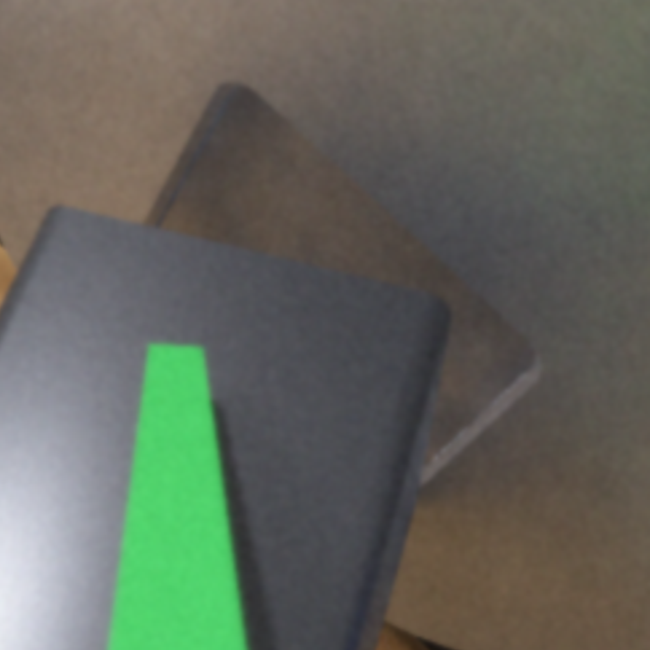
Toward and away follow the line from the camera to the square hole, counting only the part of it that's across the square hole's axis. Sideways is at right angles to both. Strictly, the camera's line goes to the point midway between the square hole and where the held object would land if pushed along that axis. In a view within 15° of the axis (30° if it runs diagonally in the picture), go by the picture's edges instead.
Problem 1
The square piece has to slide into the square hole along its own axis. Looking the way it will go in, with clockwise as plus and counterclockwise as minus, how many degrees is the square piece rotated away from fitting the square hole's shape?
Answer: -20°

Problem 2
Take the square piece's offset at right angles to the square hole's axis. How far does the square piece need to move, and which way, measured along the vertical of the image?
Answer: 0.8 mm toward the bottom

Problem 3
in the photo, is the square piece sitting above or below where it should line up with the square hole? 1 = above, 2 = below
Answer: 1

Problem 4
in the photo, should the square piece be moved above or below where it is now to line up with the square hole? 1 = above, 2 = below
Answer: 2

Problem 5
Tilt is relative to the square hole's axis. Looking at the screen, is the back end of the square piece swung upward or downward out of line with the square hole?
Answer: downward
